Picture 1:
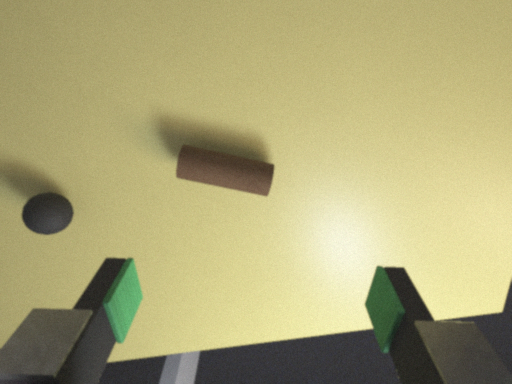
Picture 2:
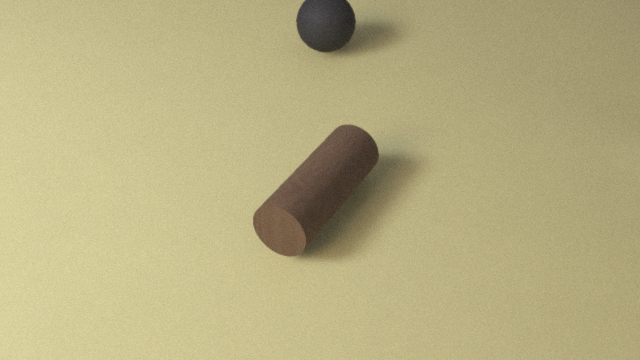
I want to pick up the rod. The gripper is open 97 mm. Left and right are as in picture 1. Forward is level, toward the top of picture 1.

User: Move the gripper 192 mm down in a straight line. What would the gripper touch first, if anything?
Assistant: Nothing
